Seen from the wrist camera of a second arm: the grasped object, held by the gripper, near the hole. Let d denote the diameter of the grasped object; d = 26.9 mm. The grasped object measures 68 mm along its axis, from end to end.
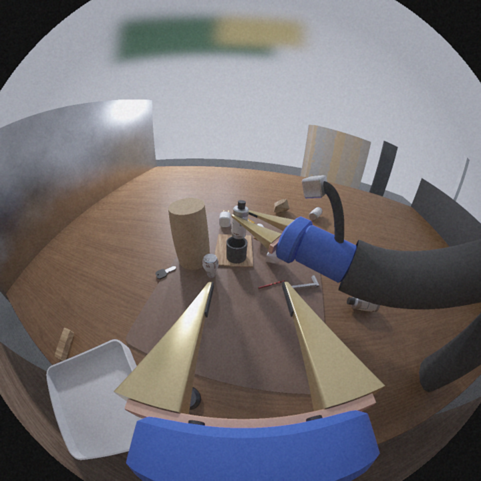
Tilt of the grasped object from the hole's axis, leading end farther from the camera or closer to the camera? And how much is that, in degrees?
Closer, 3 degrees
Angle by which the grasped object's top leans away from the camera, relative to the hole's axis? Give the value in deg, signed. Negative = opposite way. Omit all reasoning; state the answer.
+3
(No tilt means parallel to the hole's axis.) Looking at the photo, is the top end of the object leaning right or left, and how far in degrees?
Right, 3°
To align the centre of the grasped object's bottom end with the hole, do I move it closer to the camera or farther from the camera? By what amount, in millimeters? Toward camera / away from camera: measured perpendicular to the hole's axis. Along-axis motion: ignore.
Hard to tell from this view: probably between 5 mm closer and 8 mm farther. A closer look or another angle would help.
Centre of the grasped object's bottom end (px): [238, 235]
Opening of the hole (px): [236, 241]
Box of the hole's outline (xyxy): [228, 236, 245, 247]
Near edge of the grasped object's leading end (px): [238, 239]
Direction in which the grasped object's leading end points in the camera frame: [-0.10, 0.81, 0.58]
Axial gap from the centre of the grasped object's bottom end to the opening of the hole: 15 mm
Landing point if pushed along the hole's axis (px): [238, 241]
